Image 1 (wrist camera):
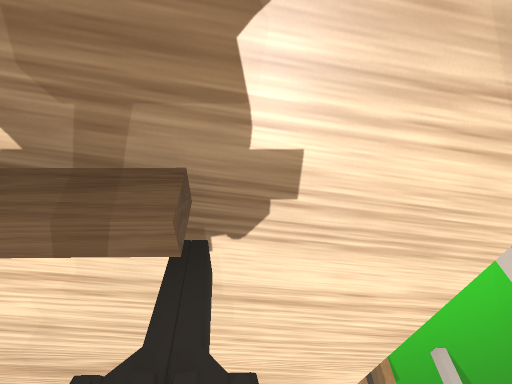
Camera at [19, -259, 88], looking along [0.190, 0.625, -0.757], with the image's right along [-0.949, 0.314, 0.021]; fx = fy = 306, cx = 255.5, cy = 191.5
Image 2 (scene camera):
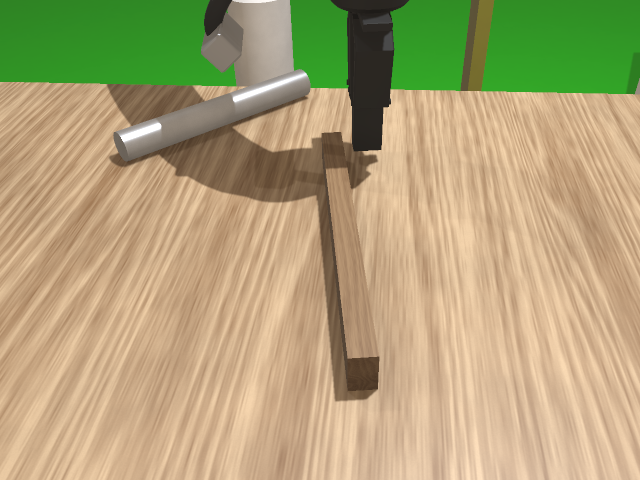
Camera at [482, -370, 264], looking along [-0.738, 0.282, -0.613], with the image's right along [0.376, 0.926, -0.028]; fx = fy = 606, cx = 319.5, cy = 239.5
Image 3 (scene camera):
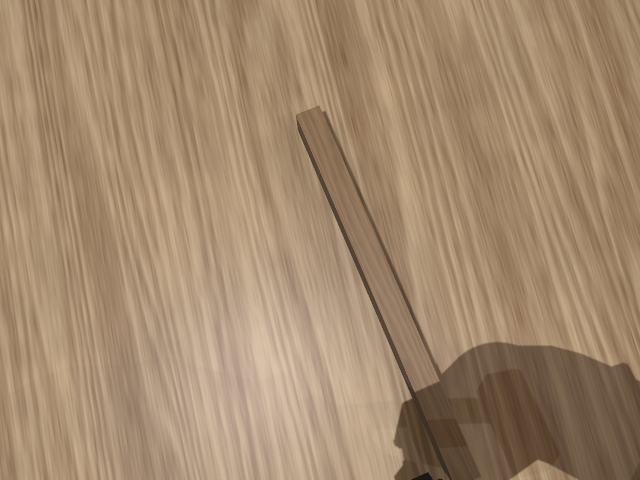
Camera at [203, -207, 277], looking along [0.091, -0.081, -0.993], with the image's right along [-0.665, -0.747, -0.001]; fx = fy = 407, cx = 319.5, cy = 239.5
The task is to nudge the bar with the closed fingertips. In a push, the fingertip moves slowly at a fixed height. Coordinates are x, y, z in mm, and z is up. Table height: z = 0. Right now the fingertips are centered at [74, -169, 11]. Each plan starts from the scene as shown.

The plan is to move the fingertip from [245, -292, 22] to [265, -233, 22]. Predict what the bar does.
It slides, and turns counterclockwise by about 20° (seen from above).

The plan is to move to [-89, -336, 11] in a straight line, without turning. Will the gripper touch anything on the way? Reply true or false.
true

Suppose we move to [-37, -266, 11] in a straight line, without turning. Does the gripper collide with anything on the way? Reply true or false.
true

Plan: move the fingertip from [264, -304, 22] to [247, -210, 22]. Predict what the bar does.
It slides, and turns counterclockwise by about 30° (seen from above).

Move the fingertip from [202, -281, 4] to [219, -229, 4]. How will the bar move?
It slides, and turns counterclockwise by about 20° (seen from above).

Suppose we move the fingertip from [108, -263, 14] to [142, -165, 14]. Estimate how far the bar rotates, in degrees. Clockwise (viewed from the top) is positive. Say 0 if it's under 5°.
31
